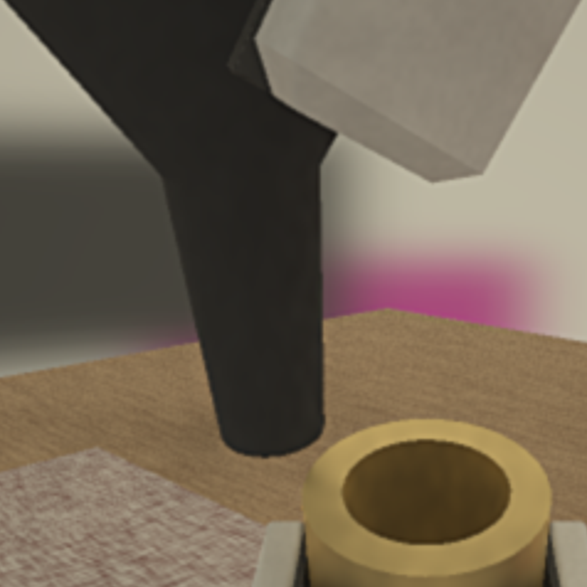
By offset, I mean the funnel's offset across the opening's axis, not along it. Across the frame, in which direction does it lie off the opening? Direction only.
left

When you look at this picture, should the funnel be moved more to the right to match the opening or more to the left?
right

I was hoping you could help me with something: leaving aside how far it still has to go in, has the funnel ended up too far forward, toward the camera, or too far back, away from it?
back
